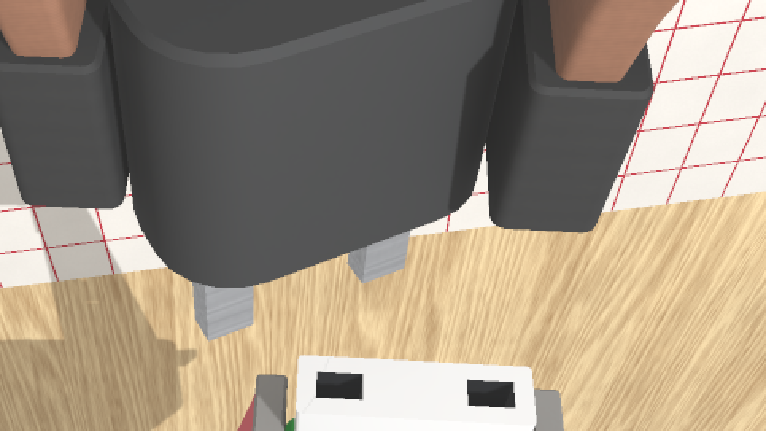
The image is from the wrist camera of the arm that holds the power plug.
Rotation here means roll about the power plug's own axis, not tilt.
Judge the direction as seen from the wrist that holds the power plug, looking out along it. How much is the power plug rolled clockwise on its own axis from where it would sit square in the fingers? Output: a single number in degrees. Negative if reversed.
-29.9
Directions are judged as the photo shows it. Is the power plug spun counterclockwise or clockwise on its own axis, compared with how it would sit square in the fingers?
counterclockwise
